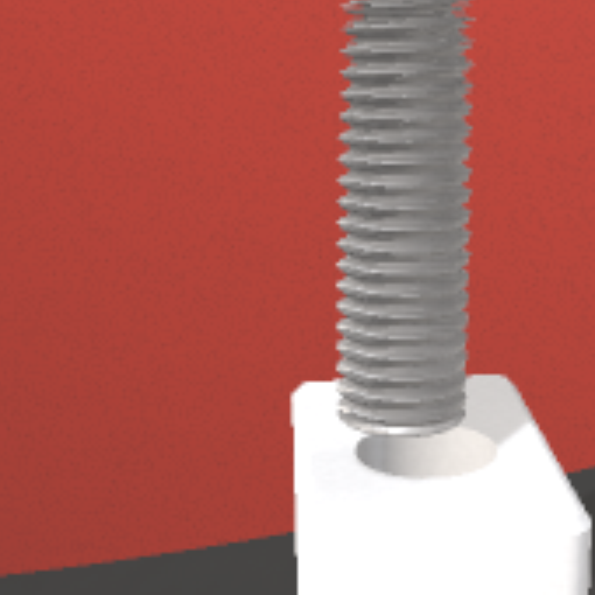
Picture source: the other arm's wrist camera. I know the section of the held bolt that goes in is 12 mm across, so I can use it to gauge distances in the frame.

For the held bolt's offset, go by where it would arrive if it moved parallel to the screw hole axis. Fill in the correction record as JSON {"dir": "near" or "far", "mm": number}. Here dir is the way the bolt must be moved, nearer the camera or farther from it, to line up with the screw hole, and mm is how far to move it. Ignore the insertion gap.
{"dir": "far", "mm": 4}

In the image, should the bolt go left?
No

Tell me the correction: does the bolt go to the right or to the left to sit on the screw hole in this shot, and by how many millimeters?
To the right, 2 millimeters
